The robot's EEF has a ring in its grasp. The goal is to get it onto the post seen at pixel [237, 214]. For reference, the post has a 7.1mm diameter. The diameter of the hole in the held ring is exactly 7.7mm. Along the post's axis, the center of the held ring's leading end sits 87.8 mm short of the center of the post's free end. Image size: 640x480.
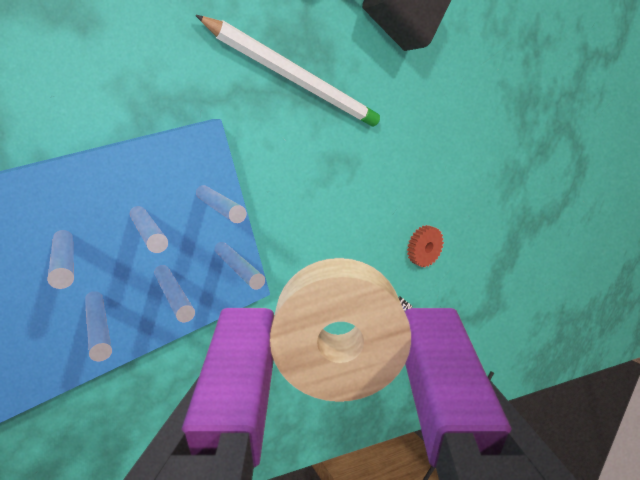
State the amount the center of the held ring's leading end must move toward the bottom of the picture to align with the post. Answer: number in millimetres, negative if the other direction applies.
2.0
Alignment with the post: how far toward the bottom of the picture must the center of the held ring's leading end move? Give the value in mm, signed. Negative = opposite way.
2.0
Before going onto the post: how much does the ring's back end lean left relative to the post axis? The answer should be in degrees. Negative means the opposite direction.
31
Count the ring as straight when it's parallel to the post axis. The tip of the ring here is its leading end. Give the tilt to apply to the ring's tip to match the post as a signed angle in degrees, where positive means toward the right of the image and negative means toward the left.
-31°
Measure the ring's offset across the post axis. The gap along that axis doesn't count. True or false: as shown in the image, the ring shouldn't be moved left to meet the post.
True
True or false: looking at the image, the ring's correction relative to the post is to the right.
True
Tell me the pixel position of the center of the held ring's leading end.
(338,316)
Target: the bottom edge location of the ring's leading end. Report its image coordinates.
(337,369)
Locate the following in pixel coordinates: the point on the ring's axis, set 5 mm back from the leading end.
(339,330)
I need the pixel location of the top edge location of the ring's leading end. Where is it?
(339,257)
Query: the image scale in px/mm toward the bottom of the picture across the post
2.5
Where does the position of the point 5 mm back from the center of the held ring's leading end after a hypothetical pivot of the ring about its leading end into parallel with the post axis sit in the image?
(354,328)
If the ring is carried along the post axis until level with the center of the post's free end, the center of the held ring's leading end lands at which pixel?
(205,213)
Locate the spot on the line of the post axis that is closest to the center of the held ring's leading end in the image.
(388,308)
